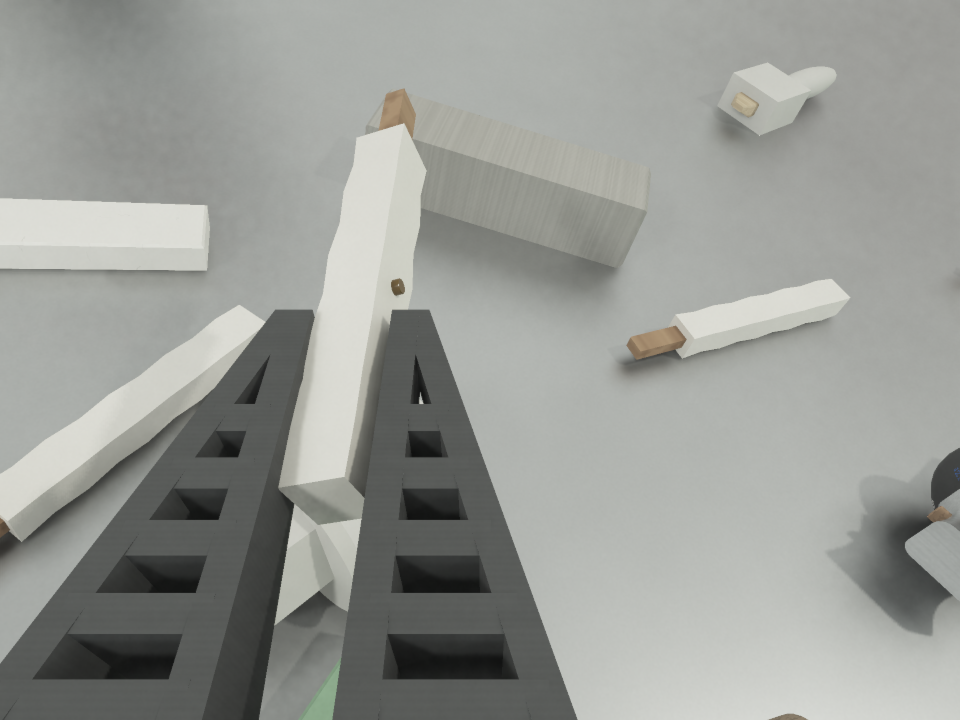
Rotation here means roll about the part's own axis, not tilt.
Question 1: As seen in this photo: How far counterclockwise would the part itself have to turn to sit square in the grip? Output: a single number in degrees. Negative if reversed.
-19
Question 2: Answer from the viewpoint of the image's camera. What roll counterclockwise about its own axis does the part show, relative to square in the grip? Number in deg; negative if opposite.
19
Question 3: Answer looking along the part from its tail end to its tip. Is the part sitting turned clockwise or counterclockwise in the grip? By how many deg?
counterclockwise, 19 degrees
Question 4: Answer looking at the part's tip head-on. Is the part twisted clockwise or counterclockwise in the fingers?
clockwise
